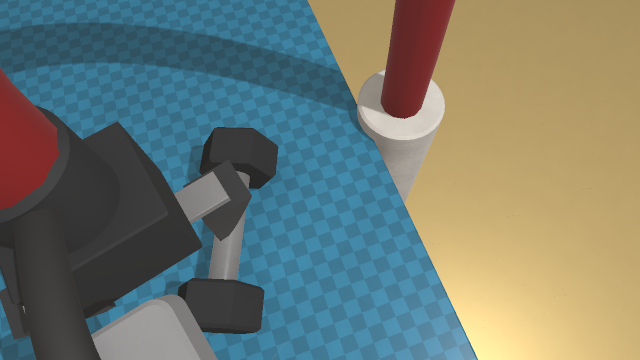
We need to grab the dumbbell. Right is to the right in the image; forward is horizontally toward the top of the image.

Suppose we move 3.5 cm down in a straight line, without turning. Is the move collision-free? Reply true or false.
true
